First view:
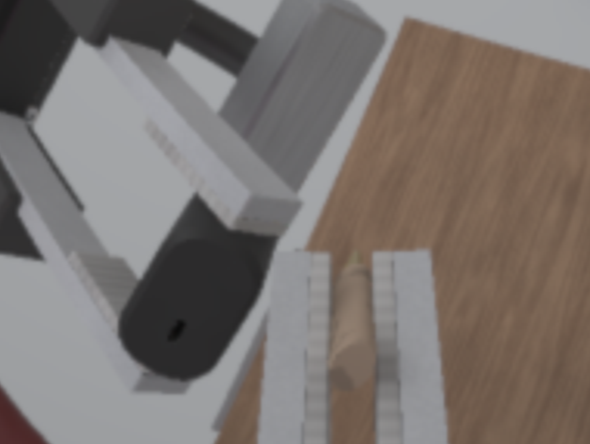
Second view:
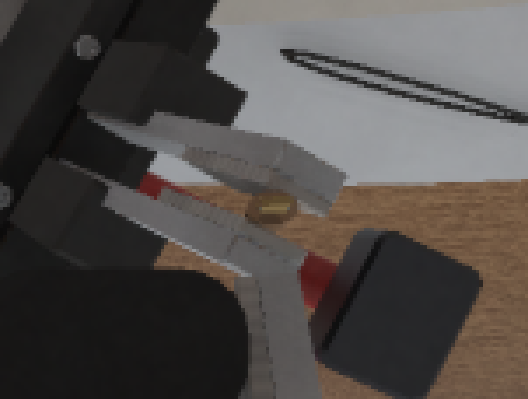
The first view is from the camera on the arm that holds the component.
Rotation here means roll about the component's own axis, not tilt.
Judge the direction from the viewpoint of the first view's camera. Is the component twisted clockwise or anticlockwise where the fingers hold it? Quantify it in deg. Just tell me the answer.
clockwise, 29°

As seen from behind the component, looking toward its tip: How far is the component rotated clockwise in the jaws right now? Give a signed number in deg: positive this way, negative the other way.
29

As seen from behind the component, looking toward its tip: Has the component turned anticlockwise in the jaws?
no

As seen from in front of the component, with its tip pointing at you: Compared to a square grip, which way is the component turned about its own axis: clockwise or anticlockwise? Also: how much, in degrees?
anticlockwise, 29°
